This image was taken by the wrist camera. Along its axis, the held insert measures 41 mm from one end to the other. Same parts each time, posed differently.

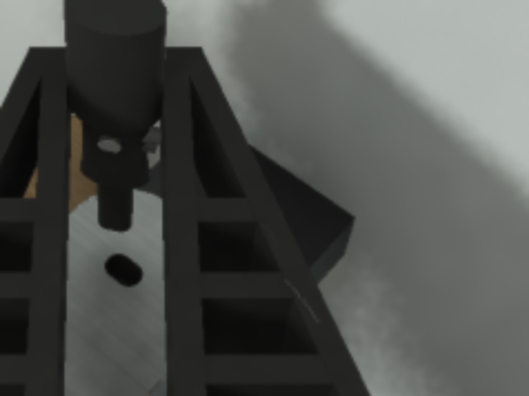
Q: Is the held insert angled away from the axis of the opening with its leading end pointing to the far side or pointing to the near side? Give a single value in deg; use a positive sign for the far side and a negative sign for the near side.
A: 0

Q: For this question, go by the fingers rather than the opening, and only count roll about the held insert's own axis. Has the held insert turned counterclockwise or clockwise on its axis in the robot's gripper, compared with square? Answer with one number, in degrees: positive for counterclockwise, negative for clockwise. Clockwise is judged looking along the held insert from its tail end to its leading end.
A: -13

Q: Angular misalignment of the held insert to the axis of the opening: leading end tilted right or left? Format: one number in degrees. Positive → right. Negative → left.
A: 0

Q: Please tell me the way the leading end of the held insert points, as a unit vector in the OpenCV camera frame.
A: [0.00, 0.63, 0.78]

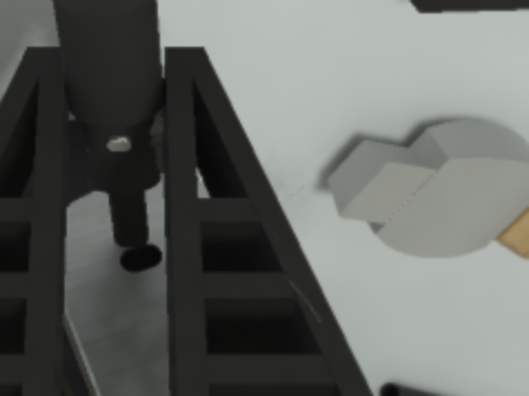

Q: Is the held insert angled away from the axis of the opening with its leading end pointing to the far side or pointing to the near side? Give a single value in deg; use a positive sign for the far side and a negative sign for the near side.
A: -4

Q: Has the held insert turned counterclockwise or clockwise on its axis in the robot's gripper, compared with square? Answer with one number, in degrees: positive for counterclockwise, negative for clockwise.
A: 0

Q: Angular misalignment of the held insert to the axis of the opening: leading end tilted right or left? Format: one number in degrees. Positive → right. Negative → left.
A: 3

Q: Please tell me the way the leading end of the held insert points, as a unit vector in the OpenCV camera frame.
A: [0.08, 0.71, 0.70]

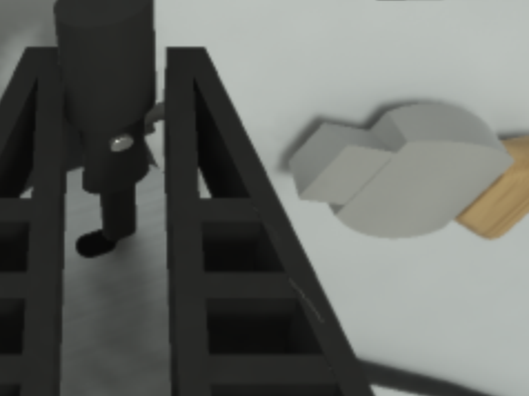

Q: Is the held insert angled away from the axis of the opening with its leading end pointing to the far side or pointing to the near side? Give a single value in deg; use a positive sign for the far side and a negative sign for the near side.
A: -2

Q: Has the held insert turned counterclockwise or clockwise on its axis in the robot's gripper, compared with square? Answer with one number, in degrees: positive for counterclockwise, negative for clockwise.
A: 23

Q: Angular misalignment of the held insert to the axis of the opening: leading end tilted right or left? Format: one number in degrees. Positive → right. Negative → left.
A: 1

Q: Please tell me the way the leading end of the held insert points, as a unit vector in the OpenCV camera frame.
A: [0.04, 0.67, 0.74]

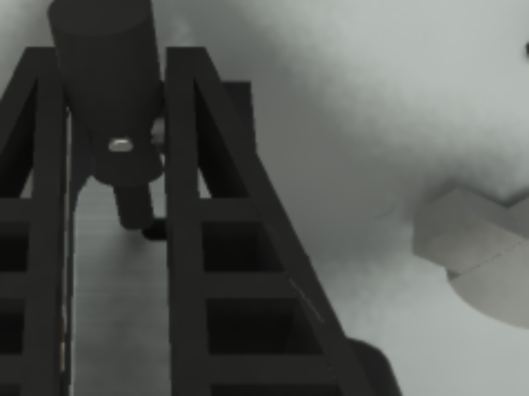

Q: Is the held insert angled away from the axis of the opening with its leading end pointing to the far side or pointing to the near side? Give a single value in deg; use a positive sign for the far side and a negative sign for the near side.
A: 1

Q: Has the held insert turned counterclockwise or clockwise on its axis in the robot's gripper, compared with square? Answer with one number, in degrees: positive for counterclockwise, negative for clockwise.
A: 0

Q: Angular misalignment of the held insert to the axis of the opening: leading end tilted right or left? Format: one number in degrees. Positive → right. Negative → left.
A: 6

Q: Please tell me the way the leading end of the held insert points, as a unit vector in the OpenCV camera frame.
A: [0.11, 0.62, 0.78]

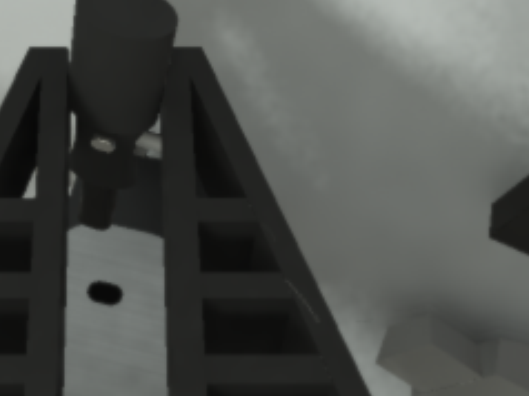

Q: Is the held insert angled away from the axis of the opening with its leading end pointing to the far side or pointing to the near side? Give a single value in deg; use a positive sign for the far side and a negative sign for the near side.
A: 1

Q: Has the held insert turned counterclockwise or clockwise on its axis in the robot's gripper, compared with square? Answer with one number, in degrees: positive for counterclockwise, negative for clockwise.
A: -17

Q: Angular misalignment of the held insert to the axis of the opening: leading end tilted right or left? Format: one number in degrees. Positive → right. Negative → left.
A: -5

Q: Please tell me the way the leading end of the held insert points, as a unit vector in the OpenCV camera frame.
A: [-0.09, 0.62, 0.78]

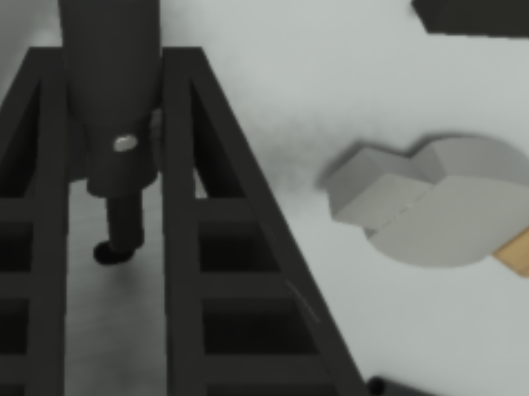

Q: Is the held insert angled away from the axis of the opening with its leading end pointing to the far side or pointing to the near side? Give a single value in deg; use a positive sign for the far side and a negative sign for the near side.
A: -9

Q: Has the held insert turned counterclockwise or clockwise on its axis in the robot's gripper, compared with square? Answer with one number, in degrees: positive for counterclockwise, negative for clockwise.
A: 17

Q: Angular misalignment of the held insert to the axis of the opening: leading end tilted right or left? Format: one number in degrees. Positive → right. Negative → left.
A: 3

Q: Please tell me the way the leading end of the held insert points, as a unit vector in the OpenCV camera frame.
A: [0.05, 0.74, 0.67]

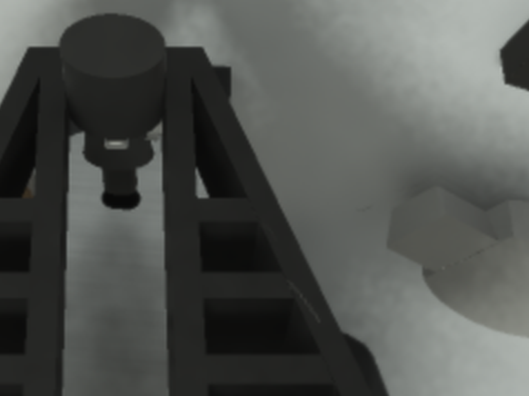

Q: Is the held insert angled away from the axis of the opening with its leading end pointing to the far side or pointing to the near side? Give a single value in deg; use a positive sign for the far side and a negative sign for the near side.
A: 13

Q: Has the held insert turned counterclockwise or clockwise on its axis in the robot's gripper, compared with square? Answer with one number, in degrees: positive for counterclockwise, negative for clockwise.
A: -3

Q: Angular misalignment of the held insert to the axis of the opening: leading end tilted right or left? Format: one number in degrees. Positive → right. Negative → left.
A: 1

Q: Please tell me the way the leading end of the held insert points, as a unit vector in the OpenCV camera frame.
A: [0.02, 0.43, 0.90]

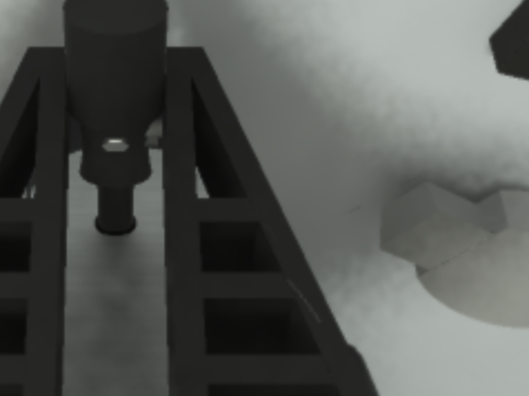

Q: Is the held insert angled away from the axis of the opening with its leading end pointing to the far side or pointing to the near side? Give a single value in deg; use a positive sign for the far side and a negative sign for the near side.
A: 0

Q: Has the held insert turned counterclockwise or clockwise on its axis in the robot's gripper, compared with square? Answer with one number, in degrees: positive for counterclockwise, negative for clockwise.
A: 0

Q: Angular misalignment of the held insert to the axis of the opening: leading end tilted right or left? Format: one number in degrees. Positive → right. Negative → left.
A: 0

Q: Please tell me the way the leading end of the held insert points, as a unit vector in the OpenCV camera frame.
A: [0.00, 0.63, 0.78]
